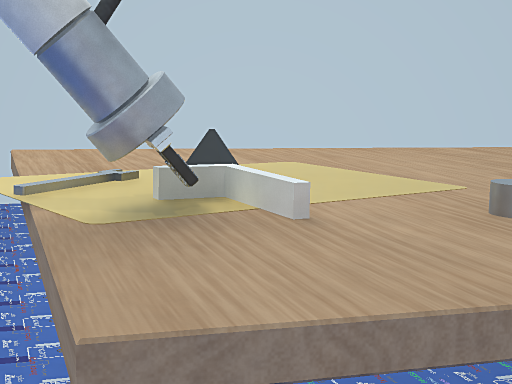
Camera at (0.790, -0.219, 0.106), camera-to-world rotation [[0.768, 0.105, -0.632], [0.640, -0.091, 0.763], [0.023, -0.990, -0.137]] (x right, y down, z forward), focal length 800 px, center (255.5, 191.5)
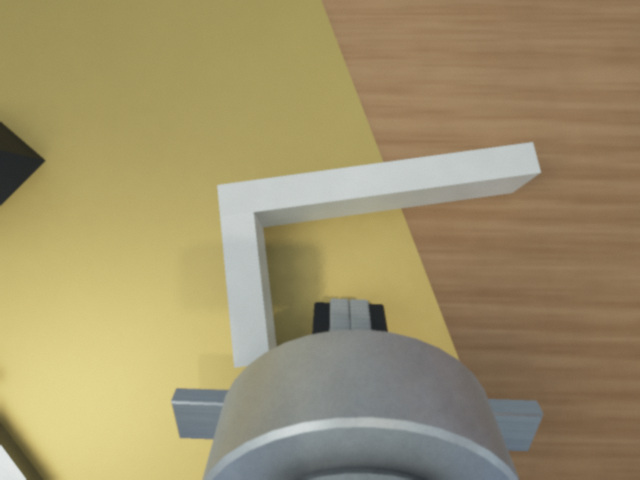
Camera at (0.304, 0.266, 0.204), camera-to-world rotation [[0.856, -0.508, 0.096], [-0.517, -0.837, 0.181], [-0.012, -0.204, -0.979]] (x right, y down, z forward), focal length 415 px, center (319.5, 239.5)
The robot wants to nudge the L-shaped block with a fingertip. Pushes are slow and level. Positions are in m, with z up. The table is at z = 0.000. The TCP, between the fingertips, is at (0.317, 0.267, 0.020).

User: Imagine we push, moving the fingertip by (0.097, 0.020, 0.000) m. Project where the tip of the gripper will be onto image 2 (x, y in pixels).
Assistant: (501, 163)

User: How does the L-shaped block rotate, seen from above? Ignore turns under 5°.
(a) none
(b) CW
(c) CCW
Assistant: c
